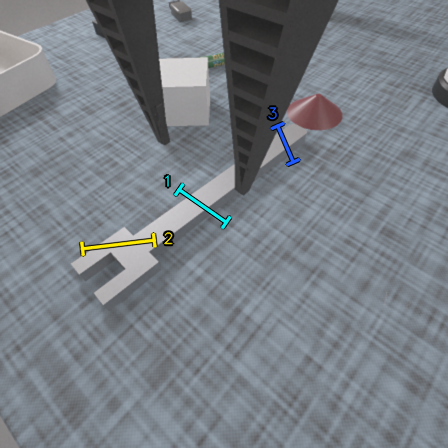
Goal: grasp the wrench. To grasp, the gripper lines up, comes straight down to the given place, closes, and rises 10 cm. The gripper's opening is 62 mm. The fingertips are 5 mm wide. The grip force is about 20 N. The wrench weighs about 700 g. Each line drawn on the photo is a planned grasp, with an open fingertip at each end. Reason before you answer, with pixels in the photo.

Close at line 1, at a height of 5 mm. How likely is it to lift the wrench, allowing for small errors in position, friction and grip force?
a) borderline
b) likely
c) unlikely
Open fingertips: (179, 189) and (226, 222)
Way in: clear.
The fingers overlap it by 9 mm from their tips.
Width at the pads: 22 mm
Once gripped, the pads press on it head-on.
Weight: about 700 g
Center of mass: (203, 203), 2 mm horizontally from the middle of where it's gripped
The pads can hold that.
Answer: b
